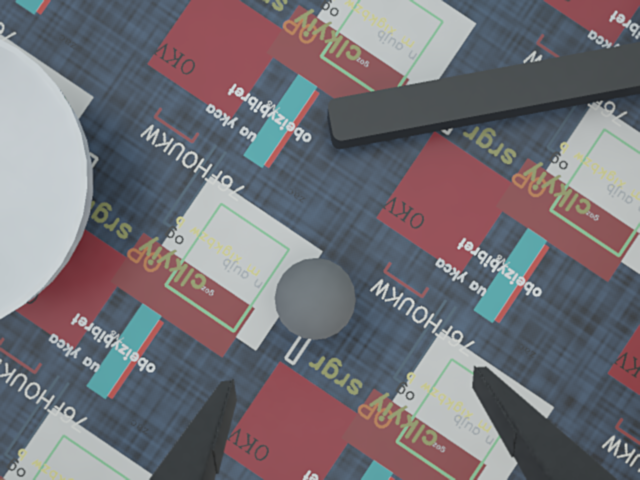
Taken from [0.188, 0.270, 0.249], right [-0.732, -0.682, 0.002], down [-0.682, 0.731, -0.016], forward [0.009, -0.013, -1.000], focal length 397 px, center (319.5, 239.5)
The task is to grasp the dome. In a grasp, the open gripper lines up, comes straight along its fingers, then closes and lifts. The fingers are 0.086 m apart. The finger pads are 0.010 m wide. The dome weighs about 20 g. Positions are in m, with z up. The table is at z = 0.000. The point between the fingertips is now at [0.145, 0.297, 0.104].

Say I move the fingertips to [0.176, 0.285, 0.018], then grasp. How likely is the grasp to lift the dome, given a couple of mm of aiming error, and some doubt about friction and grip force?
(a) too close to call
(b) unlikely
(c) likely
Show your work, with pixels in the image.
Open fingertips: [241, 284] and [389, 276]
Their height above the table: 0.018 m
Way in: clear.
The fingers overlap it by 0.009 m from their tips.
They meet a corner or a slope.
That's too steep for friction to hold.
Answer: b
